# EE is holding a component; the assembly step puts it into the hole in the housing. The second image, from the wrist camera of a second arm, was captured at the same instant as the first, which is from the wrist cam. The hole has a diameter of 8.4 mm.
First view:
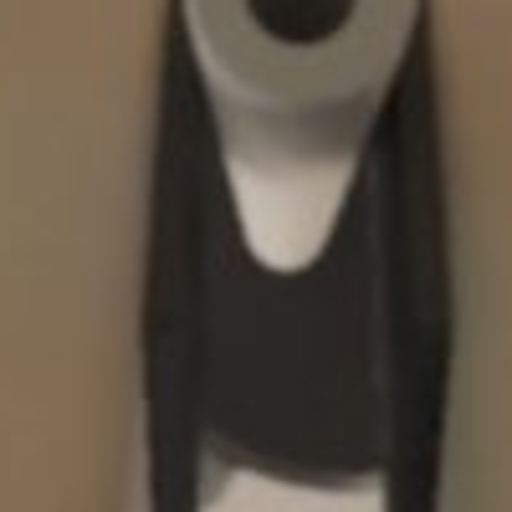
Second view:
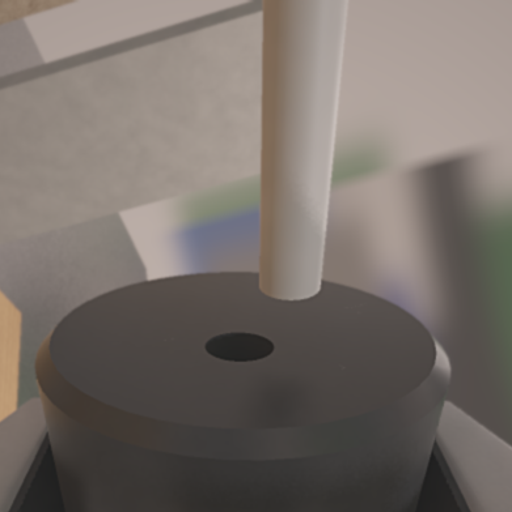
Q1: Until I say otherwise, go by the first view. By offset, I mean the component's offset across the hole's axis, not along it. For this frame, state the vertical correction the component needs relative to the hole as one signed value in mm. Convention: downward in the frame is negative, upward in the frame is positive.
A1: +5.3 mm
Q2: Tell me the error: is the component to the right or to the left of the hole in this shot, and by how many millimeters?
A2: To the left, 2.1 millimeters
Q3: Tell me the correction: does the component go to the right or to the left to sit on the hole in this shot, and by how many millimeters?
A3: To the right, 2.1 millimeters
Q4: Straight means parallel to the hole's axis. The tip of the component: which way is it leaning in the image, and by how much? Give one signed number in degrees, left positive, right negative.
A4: -6°
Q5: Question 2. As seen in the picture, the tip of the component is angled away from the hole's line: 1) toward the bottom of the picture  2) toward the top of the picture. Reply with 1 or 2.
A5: 1
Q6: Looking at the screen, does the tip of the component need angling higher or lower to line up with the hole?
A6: Higher
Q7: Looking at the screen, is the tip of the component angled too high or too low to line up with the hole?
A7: Too low
